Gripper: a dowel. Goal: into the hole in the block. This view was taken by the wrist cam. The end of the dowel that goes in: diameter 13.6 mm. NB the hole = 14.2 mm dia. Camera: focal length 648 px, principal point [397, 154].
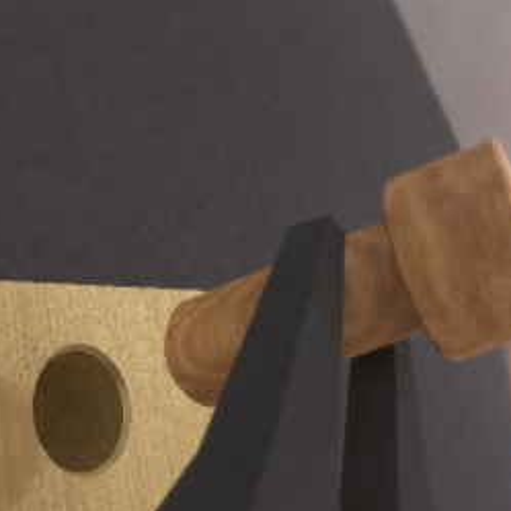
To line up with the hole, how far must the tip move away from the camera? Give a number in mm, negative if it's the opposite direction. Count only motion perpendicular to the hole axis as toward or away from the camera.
-6.4

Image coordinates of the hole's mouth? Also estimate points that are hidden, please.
[85, 407]

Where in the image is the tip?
[189, 356]

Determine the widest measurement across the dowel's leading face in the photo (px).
78

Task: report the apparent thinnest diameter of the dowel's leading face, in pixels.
46

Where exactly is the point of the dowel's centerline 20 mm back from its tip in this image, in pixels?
[328, 303]

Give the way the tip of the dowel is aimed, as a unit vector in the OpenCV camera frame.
[-0.90, 0.38, 0.20]

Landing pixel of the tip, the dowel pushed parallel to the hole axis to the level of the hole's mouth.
[118, 383]
